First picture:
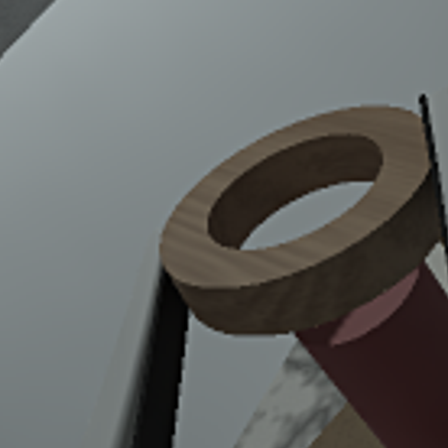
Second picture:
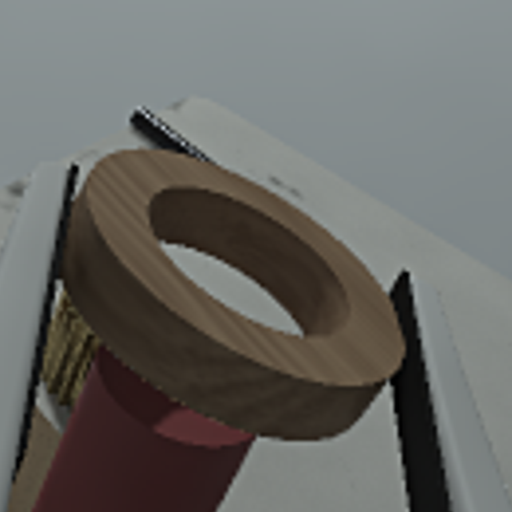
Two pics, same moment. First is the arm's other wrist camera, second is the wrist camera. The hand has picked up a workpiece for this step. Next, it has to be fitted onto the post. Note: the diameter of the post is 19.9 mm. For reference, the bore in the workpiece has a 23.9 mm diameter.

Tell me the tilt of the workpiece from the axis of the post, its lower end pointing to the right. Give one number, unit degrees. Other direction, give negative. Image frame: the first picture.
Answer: -8
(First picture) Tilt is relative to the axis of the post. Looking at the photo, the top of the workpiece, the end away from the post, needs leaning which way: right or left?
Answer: left
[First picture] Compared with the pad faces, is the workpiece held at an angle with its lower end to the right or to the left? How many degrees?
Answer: left, 8 degrees
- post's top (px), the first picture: x=352, y=288
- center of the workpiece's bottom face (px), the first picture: x=317, y=237
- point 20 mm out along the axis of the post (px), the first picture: x=272, y=178
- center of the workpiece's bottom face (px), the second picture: x=215, y=314
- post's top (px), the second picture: x=183, y=380
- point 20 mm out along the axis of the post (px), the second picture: x=251, y=236
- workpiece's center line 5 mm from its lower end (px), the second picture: x=238, y=278
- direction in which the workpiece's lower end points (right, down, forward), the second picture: [-0.49, 0.76, 0.44]
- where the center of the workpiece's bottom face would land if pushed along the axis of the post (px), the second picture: x=185, y=378
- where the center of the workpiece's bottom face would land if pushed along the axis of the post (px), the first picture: x=353, y=286
